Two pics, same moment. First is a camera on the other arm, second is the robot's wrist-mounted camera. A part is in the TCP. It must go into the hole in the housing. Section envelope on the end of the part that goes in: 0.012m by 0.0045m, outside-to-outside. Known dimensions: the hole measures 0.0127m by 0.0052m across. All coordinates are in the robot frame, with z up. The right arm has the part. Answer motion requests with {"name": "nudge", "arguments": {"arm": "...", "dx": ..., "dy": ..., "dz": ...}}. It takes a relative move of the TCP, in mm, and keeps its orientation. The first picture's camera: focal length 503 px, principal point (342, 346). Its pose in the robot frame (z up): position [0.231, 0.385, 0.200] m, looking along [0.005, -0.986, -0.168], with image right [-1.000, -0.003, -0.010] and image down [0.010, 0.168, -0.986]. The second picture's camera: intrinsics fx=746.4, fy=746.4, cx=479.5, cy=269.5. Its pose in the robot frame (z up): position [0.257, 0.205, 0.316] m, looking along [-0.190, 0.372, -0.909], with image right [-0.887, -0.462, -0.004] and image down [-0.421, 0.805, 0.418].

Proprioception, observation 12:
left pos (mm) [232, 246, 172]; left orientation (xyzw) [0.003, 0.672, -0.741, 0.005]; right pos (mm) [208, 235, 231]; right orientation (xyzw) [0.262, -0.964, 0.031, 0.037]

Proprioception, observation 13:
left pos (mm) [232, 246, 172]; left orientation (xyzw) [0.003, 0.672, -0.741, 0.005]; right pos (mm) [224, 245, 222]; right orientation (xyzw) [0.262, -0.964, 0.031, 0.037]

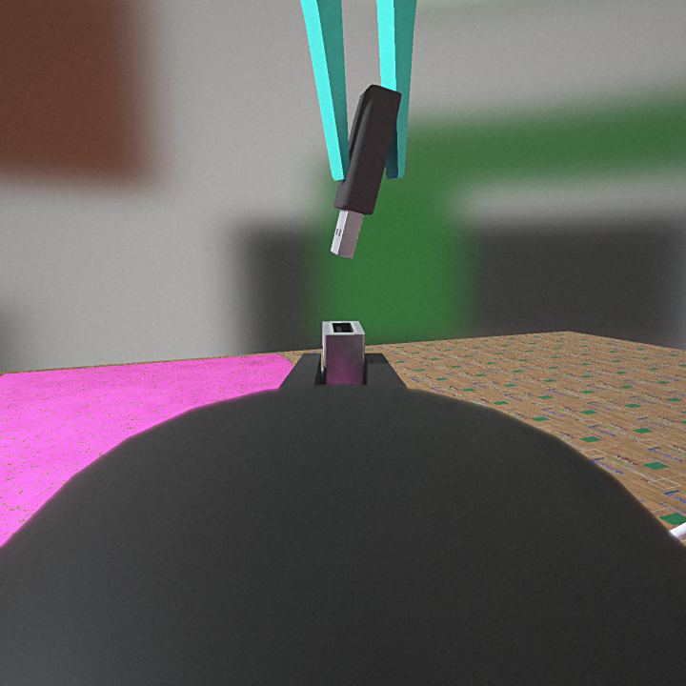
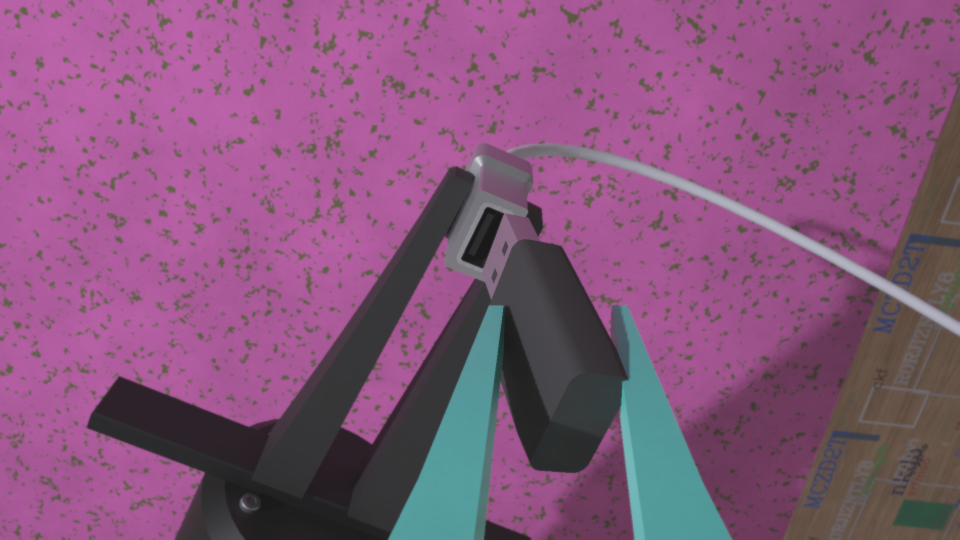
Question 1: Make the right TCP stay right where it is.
{"name": "nudge", "arguments": {"arm": "right", "dx": 0, "dy": 0, "dz": 0}}

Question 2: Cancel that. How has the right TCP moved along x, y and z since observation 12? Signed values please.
[16, 10, -9]
